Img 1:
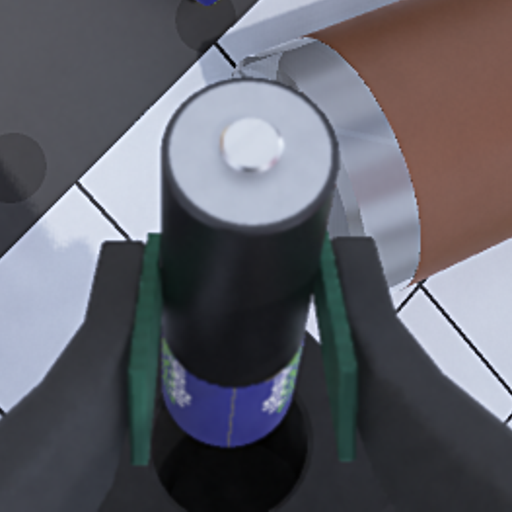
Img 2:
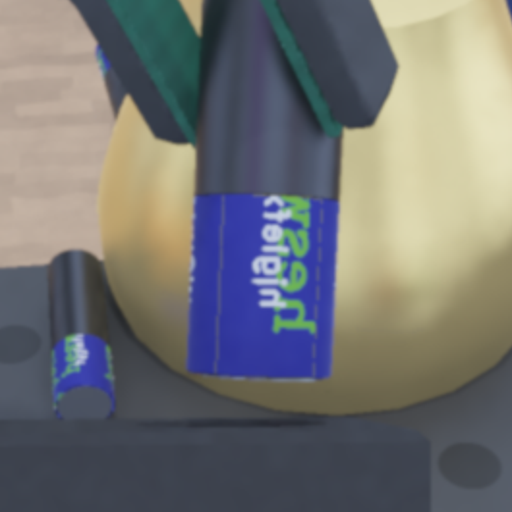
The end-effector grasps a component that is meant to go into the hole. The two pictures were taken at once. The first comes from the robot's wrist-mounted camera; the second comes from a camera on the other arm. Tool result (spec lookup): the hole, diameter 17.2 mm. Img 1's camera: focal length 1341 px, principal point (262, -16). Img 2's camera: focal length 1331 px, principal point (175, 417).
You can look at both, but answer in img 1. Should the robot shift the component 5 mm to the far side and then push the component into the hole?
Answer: No. That move goes the wrong way. Swing the component's tail end 4° left, pivoting on its leading end. Shift the component 5 mm to the near side. Then guide it straight in.
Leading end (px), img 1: (227, 381)
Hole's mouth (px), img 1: (229, 439)
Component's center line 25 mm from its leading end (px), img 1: (237, 284)
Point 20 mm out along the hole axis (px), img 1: (221, 368)
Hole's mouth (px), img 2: (230, 423)
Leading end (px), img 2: (258, 375)
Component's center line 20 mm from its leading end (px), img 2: (267, 172)
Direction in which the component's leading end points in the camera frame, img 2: [-0.04, 0.99, 0.10]
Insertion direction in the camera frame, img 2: [0.01, 1.00, 0.04]
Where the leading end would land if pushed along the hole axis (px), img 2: (258, 421)
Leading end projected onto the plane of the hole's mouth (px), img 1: (229, 397)
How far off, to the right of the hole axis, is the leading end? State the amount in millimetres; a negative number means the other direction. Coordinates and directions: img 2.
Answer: +3
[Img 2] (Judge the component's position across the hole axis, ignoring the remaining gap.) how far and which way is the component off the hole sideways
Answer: 3 mm right
